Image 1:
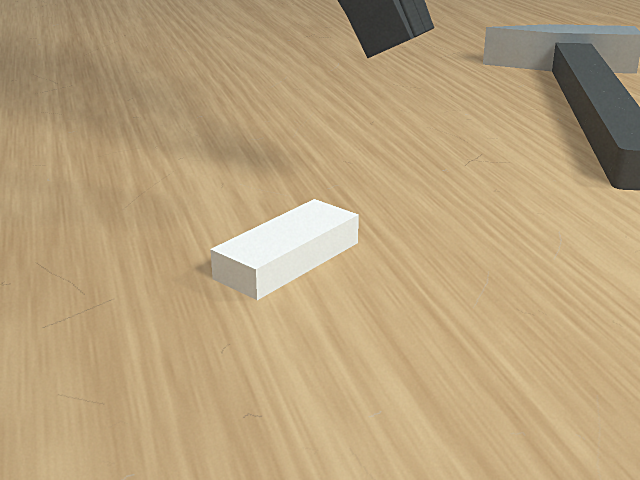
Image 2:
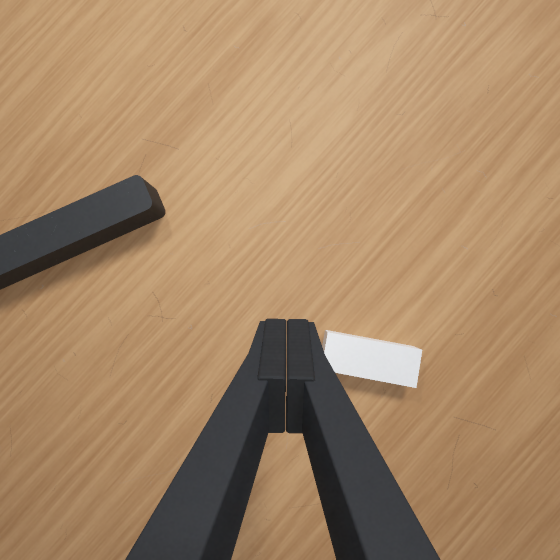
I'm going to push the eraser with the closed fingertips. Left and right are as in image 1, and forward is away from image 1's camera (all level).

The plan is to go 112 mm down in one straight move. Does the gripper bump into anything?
Yes.
